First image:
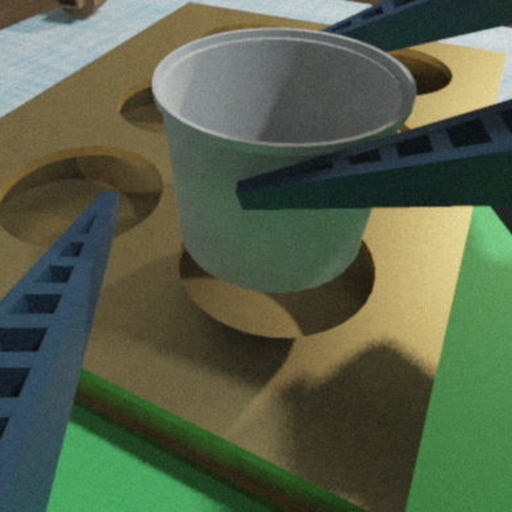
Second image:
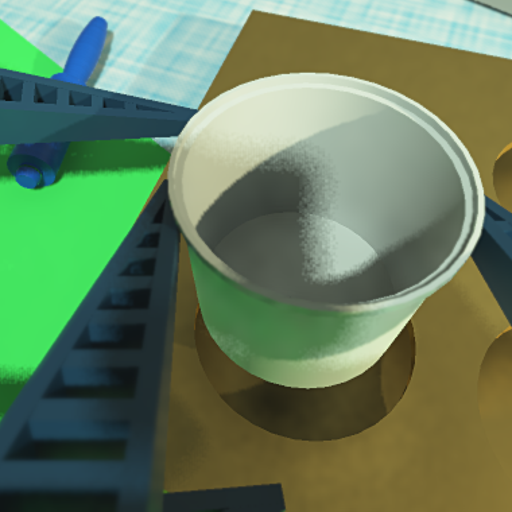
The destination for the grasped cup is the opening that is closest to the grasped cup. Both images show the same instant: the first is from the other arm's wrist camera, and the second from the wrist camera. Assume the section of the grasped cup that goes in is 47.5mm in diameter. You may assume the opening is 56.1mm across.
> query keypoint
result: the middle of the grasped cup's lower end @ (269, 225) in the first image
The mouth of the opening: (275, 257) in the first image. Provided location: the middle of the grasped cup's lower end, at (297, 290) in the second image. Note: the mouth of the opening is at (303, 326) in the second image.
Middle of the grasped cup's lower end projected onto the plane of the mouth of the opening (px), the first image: (266, 264)
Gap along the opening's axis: 14.7 mm
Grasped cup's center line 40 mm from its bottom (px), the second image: (319, 182)
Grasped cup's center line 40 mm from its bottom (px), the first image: (280, 89)
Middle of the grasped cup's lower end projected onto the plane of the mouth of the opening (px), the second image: (291, 318)
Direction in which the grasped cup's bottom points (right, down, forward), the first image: [0.02, 0.78, 0.62]
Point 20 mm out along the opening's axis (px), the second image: (313, 287)
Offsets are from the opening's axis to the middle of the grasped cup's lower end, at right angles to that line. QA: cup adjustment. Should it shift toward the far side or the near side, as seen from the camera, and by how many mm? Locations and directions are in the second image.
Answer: Near side, 1.4 mm
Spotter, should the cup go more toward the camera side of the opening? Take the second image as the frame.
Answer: Yes
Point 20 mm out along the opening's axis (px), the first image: (280, 203)
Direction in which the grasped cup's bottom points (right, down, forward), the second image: [0.02, 0.64, 0.77]
